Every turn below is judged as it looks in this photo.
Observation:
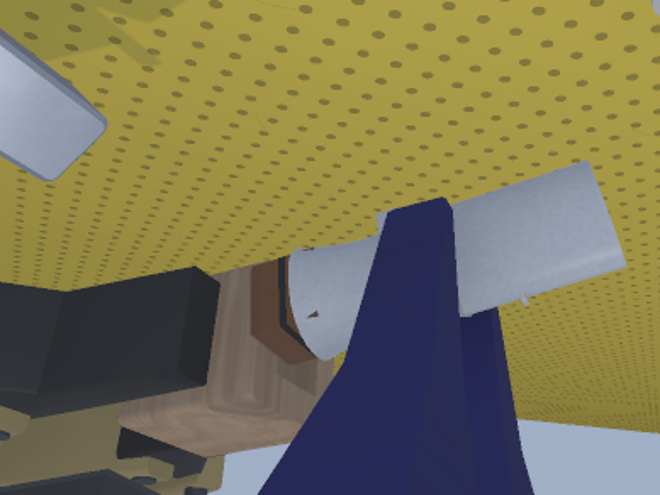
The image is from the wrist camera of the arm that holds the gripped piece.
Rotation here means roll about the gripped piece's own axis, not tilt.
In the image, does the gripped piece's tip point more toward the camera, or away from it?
Away
